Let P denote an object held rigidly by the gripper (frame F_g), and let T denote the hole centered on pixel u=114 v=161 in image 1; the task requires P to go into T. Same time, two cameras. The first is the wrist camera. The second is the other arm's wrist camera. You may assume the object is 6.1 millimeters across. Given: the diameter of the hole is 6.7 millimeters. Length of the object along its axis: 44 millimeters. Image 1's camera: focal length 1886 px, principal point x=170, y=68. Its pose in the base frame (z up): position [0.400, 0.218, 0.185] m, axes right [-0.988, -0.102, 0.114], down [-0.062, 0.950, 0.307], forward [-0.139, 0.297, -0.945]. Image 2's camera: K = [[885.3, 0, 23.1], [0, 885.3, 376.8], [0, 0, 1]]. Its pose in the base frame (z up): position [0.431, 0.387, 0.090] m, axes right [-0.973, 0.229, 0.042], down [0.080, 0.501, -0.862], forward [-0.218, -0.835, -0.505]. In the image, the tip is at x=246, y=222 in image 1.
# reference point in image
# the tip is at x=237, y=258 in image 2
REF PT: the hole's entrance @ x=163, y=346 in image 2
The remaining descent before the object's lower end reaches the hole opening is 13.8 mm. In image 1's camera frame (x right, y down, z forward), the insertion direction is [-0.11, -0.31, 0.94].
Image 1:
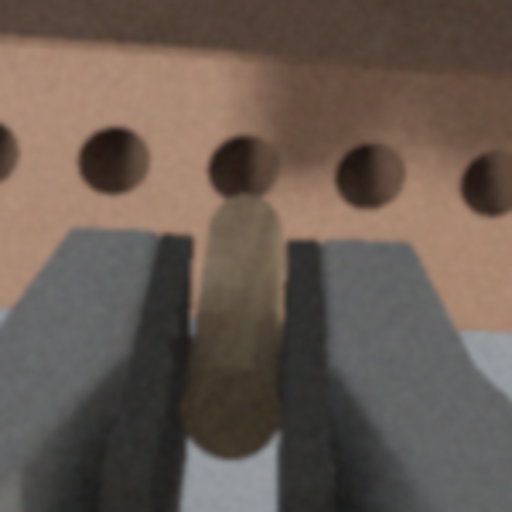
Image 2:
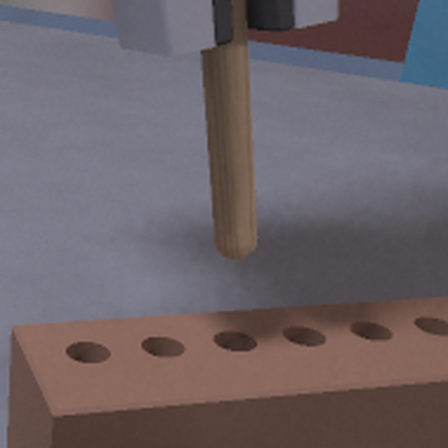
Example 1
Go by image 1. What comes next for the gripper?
Swing the object's tail end 8° right and 10° to the far side, pivoting on its tip. Move the object 9.3 mm left and 3.5 mm to the near side. Then slide it straight in.
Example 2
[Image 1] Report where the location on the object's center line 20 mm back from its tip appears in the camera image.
x=240, y=295
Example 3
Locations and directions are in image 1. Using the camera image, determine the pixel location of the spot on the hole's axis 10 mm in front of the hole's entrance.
x=124, y=202
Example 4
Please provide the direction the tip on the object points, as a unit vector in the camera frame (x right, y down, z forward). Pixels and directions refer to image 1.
[0.06, -0.19, 0.98]
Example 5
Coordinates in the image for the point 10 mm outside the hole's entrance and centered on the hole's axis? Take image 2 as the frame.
x=171, y=286
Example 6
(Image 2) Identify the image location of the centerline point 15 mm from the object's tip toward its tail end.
x=230, y=157
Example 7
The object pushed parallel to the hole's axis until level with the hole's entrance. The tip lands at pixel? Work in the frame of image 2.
x=222, y=341
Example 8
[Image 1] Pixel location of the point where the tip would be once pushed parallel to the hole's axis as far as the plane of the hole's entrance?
x=223, y=163
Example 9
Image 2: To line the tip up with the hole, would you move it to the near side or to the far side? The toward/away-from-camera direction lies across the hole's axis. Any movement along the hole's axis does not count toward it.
Near side
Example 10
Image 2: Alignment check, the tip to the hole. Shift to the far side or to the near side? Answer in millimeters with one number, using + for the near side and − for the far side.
4.8
